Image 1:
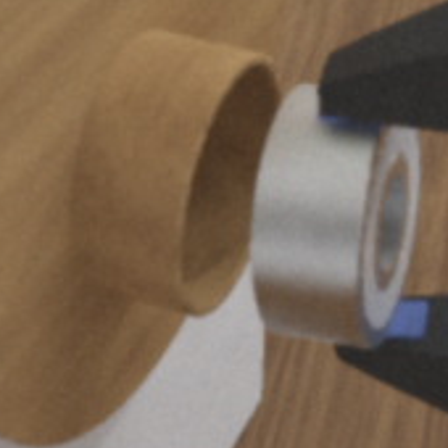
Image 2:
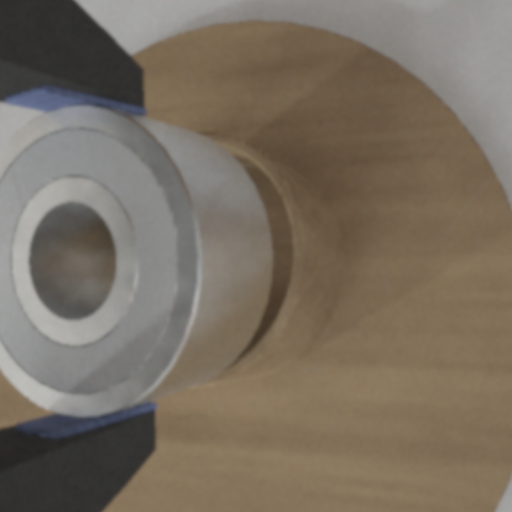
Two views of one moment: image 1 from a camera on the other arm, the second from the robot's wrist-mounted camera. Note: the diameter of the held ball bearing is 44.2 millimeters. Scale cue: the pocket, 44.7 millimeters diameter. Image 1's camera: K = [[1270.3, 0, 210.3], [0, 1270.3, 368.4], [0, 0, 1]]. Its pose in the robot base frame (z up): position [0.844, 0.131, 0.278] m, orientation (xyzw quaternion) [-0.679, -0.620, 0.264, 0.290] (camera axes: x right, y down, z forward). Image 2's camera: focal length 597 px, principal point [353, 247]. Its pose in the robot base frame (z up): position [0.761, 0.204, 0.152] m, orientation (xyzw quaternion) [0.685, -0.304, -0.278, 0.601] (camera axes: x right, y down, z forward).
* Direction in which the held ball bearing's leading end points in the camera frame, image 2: [0.39, 0.00, 0.92]
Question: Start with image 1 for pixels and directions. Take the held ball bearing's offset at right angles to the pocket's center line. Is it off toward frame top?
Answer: No
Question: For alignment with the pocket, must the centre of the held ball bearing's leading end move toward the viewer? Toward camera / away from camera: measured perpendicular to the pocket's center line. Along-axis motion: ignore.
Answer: No
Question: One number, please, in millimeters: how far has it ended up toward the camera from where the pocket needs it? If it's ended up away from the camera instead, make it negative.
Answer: +4.0 mm
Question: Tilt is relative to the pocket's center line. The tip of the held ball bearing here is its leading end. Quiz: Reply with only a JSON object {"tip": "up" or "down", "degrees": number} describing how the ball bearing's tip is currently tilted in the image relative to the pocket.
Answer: {"tip": "down", "degrees": 8}
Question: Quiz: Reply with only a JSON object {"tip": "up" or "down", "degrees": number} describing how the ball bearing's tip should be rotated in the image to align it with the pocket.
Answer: {"tip": "up", "degrees": 8}
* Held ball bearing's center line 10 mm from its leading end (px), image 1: [347, 217]
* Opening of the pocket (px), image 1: [234, 189]
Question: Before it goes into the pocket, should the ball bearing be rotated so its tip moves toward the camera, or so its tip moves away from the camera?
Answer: It should be rotated so its tip moves toward the camera.
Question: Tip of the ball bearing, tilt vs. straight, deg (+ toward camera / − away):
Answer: -2°
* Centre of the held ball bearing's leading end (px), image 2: [158, 258]
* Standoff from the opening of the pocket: 13.1 mm
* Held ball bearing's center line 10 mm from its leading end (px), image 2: [114, 259]
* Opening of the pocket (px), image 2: [186, 256]
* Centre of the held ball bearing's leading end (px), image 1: [293, 210]
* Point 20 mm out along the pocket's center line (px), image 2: [112, 243]
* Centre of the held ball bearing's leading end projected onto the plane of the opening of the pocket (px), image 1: [226, 192]
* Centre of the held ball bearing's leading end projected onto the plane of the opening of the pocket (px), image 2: [202, 265]
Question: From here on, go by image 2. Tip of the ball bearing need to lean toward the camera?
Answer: No
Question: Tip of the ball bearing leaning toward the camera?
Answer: Yes
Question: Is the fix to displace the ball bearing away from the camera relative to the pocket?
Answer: Yes
